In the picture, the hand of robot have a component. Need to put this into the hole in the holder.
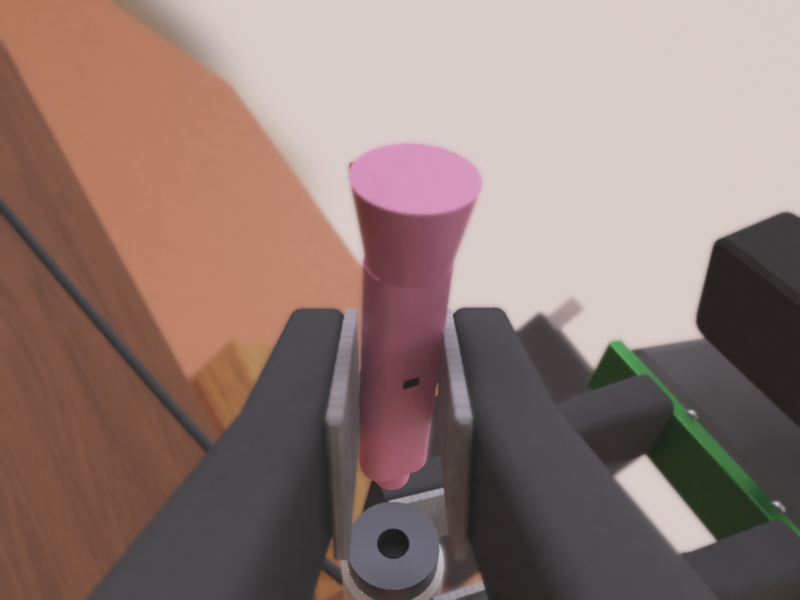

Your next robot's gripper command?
Shift the component 0.7 mm to the right and 2.3 mm further from the camera. Then slide it straight in.
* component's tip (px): [391, 474]
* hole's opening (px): [393, 543]
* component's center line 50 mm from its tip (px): [409, 257]
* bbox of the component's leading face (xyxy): [373, 459, 409, 490]
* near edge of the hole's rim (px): [392, 558]
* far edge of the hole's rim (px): [393, 528]
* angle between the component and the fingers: 71°
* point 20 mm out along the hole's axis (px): [394, 491]
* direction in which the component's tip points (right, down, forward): [-0.05, 0.74, 0.67]
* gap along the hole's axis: 29.3 mm
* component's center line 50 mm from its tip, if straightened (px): [395, 256]
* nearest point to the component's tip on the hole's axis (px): [395, 464]
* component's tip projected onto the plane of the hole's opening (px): [389, 553]
